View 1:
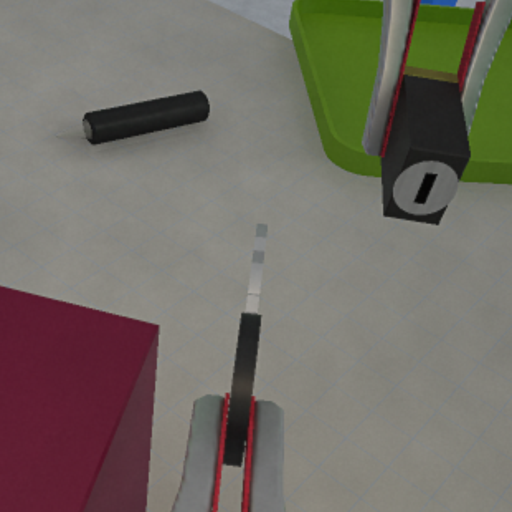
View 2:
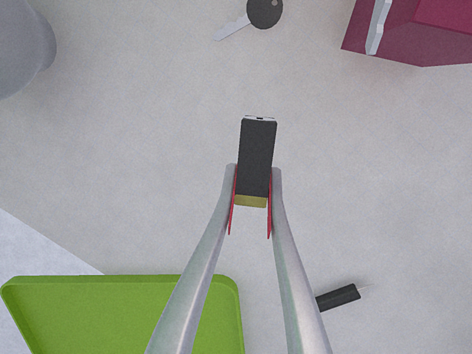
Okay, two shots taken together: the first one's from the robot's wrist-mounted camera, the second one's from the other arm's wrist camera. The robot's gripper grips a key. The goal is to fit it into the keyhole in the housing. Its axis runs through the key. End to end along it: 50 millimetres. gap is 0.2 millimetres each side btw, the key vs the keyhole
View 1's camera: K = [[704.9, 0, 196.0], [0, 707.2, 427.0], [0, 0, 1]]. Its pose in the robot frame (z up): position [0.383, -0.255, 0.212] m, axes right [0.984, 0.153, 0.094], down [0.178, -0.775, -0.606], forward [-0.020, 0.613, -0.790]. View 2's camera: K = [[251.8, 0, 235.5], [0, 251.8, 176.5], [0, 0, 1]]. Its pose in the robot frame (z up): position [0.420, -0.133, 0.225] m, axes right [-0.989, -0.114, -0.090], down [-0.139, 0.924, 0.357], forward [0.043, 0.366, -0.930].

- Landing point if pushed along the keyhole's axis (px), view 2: [353, 128]
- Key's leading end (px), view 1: [261, 228]
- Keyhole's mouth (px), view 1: [425, 188]
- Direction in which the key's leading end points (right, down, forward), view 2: [-0.10, 0.95, 0.31]
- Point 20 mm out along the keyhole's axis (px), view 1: [431, 253]
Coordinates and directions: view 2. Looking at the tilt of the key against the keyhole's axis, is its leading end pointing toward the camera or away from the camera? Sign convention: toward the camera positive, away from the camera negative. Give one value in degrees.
1
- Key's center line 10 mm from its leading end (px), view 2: [379, 18]
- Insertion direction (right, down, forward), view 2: [-0.08, 0.94, 0.32]
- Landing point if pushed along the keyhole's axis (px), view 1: [270, 154]
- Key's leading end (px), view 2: [370, 54]
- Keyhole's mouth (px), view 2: [259, 118]
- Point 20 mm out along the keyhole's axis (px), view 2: [266, 58]
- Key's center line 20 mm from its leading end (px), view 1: [252, 306]
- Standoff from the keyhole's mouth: 23.4 mm
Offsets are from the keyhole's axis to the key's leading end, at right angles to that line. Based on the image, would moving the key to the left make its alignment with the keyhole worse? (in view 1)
Yes
